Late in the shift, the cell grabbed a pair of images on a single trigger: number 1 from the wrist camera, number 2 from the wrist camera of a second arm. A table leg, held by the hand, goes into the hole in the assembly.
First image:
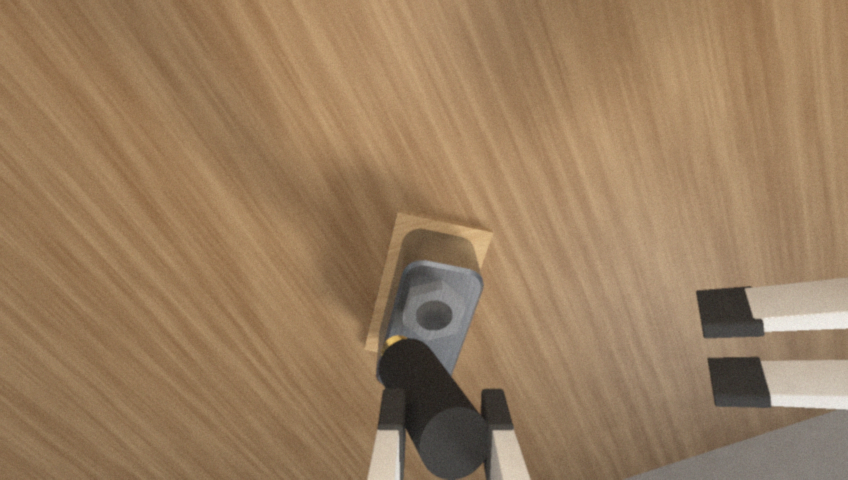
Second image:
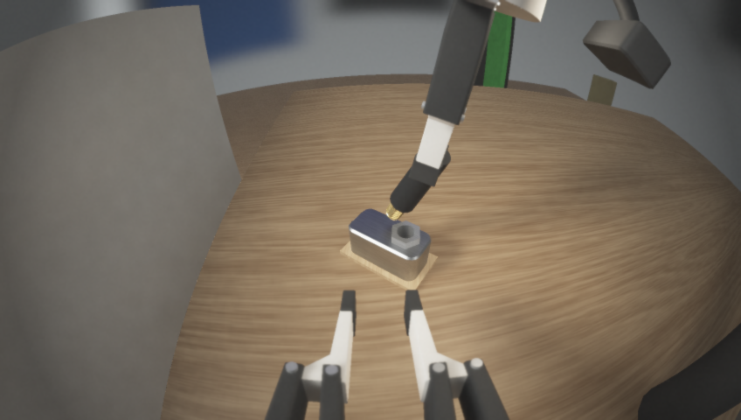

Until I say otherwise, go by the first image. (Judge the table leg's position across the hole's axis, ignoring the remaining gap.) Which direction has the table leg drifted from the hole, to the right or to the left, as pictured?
It has drifted to the left.
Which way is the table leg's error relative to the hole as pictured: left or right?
Left
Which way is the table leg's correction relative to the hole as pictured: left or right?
Right
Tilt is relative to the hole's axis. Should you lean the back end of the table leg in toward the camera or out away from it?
away
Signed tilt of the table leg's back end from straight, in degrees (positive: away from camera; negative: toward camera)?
-25°
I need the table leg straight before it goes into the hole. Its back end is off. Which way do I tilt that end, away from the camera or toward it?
Away from the camera.
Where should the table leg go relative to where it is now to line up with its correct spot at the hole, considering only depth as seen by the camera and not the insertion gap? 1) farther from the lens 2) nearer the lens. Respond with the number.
2
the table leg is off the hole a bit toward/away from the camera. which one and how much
away, 17 mm
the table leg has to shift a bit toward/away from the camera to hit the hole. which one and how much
toward, 17 mm
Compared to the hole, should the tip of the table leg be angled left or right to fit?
Right.
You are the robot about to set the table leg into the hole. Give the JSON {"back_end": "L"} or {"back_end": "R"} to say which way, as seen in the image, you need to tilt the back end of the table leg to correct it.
{"back_end": "L"}
